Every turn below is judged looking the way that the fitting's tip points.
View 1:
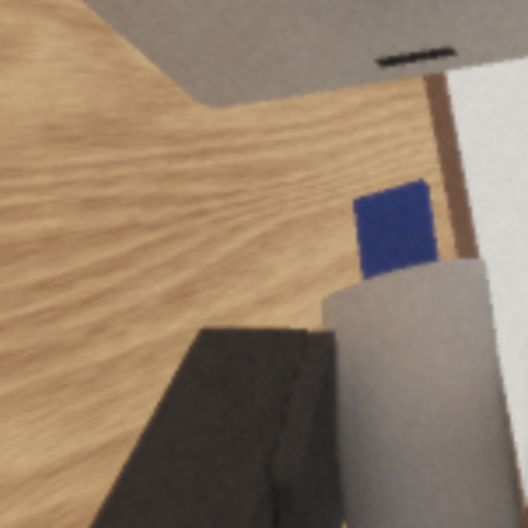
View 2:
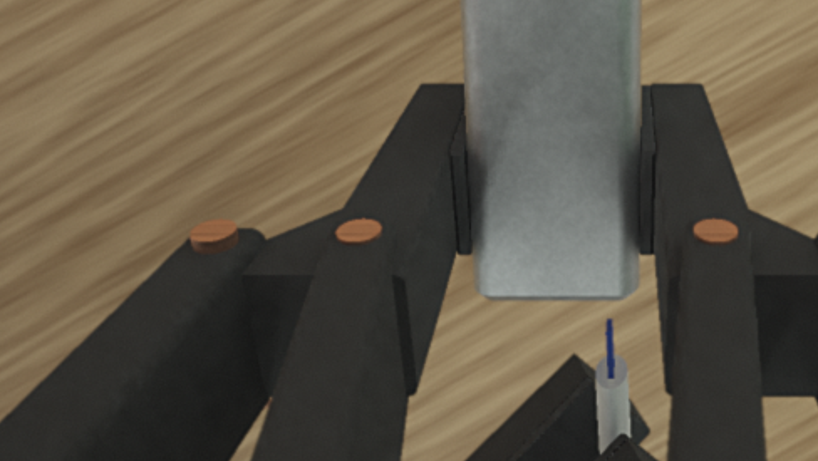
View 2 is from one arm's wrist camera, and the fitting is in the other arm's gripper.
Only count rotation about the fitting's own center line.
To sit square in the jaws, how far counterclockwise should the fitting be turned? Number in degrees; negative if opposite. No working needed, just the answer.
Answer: -21

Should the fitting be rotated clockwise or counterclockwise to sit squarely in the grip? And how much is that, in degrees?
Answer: 21° clockwise
